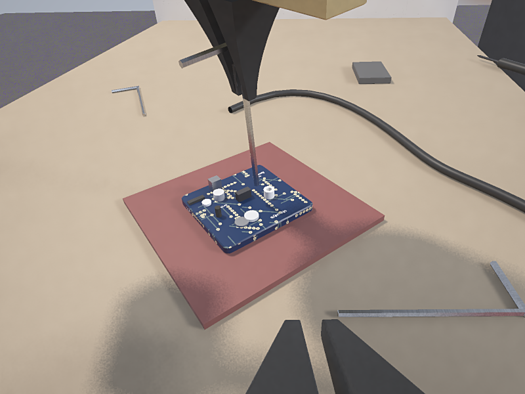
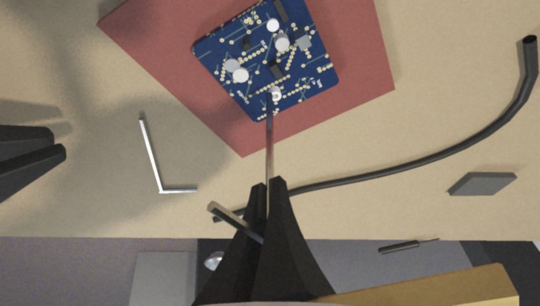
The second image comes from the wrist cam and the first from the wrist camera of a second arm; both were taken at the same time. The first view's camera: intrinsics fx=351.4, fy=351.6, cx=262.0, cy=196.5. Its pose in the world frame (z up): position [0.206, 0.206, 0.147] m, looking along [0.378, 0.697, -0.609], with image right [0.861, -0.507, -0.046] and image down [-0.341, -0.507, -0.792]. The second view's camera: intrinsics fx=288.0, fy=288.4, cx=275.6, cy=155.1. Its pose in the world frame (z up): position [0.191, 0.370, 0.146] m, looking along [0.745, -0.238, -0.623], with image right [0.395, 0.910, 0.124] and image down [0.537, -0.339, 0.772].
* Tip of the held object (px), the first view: [256, 184]
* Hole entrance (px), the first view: [268, 189]
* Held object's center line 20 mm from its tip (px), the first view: [253, 155]
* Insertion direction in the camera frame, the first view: [0.05, 0.79, 0.61]
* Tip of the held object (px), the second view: [269, 94]
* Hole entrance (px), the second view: [275, 96]
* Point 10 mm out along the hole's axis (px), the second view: [278, 109]
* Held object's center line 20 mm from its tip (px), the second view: [269, 122]
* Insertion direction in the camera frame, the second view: [-0.12, -0.77, 0.62]
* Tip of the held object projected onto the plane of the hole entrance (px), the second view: [268, 86]
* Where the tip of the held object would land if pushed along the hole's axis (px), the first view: [257, 194]
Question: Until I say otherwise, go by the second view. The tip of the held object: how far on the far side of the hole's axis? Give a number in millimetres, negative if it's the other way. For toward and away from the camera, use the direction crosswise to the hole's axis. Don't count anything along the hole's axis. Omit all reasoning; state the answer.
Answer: -7.4
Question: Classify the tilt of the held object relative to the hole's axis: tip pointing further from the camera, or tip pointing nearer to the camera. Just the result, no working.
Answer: Further
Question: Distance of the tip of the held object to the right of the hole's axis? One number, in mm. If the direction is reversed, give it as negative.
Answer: -2.7
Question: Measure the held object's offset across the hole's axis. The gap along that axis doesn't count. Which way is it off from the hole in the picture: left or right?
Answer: Left
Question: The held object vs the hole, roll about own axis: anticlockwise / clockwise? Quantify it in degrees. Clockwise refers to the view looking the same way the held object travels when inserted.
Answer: Can't tell exactly from this view: probably between 29° clockwise and 13° anticlockwise. I'd look again from closer, or from another side.
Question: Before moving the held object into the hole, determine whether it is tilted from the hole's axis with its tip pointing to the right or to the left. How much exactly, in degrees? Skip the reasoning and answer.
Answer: 6° right
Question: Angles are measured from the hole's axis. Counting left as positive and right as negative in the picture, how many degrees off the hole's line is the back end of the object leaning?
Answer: 6°
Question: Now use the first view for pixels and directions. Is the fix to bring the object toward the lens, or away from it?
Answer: Away from the lens, 4.3 mm.
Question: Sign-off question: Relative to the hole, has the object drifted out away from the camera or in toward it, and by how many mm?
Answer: In toward the camera, 4.3 mm
